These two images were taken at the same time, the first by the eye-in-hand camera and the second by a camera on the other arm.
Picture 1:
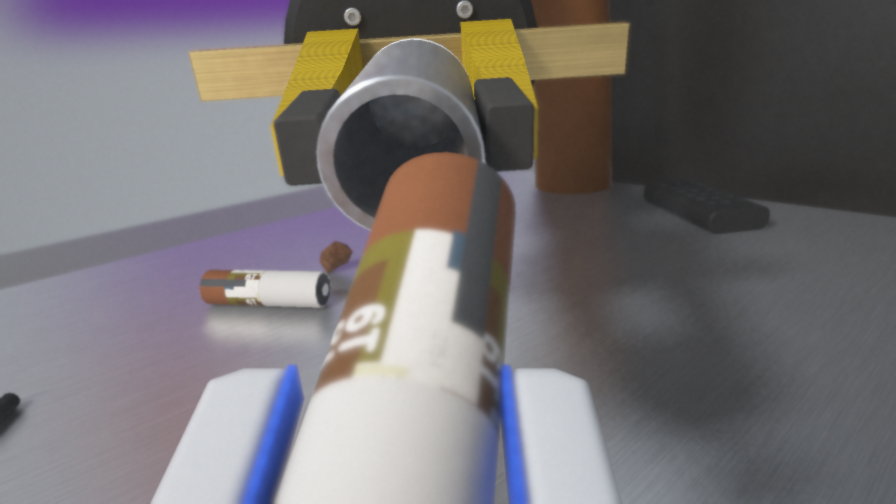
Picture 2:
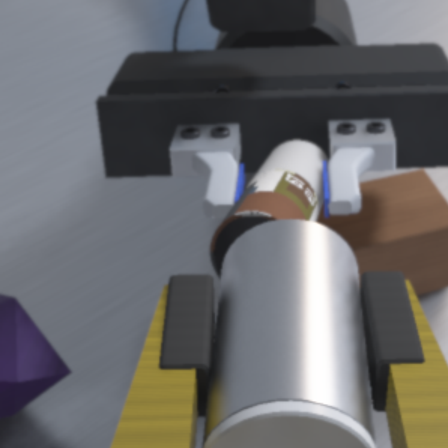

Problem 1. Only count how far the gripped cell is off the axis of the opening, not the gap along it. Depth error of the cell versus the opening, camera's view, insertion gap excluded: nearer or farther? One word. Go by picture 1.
farther

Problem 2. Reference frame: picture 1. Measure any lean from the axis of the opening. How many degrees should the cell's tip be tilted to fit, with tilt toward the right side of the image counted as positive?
-5.8°

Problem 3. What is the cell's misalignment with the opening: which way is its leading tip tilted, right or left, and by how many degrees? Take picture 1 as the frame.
Right, 5.8 degrees

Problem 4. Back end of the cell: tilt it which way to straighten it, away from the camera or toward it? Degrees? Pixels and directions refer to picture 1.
Toward the camera, 17.8°

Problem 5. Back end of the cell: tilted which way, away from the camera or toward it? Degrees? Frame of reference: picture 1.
Away from the camera, 17.8°

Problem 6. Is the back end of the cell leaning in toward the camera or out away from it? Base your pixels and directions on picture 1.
away

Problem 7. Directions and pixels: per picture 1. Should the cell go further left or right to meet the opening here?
left

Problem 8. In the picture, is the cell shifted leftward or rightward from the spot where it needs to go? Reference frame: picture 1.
It's shifted rightward.
